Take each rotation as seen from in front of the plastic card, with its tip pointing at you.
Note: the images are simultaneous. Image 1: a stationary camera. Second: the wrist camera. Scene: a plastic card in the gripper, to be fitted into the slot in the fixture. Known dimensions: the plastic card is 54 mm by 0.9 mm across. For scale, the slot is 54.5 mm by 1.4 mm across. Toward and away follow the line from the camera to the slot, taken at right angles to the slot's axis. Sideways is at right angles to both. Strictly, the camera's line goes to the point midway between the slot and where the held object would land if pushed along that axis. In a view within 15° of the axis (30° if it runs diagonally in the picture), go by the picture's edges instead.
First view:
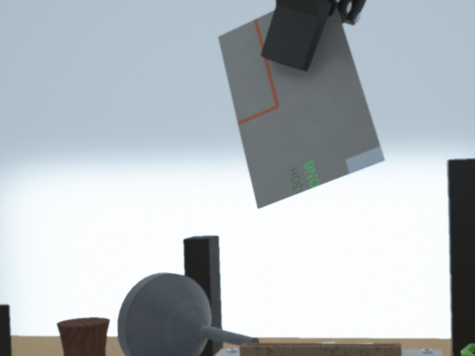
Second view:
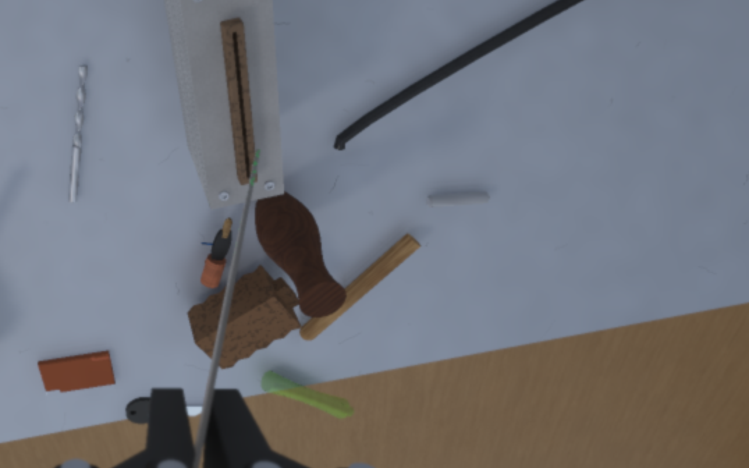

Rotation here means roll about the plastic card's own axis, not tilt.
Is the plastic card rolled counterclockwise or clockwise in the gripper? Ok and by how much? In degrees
Clockwise, 2°
